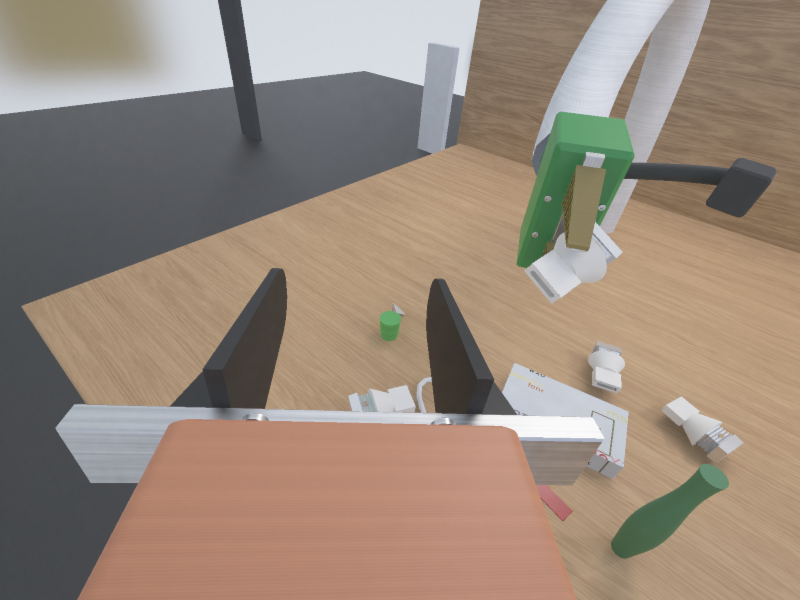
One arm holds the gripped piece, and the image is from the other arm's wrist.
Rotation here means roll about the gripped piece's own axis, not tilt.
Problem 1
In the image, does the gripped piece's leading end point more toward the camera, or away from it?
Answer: toward
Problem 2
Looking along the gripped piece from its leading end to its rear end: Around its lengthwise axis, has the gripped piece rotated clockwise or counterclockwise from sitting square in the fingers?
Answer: clockwise
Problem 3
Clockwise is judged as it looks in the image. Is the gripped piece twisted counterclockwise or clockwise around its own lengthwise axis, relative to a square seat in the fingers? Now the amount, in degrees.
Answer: clockwise, 21.8°
